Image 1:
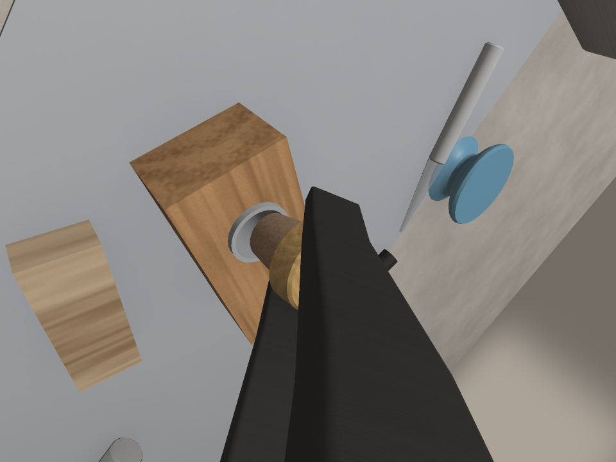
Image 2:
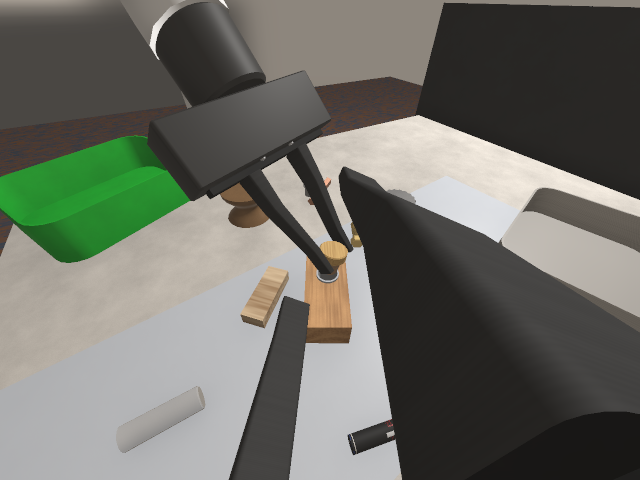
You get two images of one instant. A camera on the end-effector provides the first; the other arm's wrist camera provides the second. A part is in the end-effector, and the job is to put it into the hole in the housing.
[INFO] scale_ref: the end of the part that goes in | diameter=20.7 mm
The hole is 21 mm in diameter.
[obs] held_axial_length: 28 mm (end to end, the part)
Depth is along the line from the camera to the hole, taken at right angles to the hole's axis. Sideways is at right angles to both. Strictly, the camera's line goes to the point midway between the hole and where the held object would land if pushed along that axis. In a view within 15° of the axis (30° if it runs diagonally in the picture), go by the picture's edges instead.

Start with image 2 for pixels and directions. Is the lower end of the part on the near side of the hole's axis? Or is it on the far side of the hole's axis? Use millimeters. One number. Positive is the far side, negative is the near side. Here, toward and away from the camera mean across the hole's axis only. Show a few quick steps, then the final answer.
Image 2: leading end at (329, 269), hole at (327, 272)
Image 1: leading end at (270, 235), hole at (261, 235)
Let g be the gap along the axis, d the offset away from image 2's camera, and s the offset to the right in image 2
s ≈ 1.5 mm
In image 2 it looks 4.0 mm out along the axis: 0.63 g + 0.77 d = 4.0
In image 1 it looks 2.1 mm out along the axis: 0.75 g - 0.63 d + 0.2 s = 2.1
Solving: g = 4.0 mm, d = 1.9 mm
Final answer: 1.9
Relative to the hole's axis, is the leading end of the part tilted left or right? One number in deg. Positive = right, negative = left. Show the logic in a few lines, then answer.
Leading end at (329, 269)
20 mm back along its center line: (332, 255)
If it were straight, that would be at (329, 256)
The difference has a component of 2.5 px right
At about 0.98 px/mm, that's 2.5 / 0.98 = 2.6 mm
Its tail end leans asin(2.6 / 20) = 7° that way, so its leading end points left
Final answer: -7
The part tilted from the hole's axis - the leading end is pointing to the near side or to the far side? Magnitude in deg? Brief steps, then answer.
If it were straight, the part would be seen about 40° from end-on
It's seen about 47° from end-on
Its tail end leans 47 - 40 = 7° to the far side, so its leading end points to the near side
Final answer: 7° to the near side
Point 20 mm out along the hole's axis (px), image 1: (293, 268)
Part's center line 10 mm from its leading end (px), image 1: (288, 247)
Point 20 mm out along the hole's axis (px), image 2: (328, 260)
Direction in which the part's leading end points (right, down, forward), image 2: [-0.15, 0.79, 0.60]
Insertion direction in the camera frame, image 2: [-0.01, 0.73, 0.69]
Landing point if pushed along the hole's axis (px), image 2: (329, 271)
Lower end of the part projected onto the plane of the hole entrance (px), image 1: (264, 229)
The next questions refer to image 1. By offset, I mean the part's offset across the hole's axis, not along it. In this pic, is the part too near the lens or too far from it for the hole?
Too near
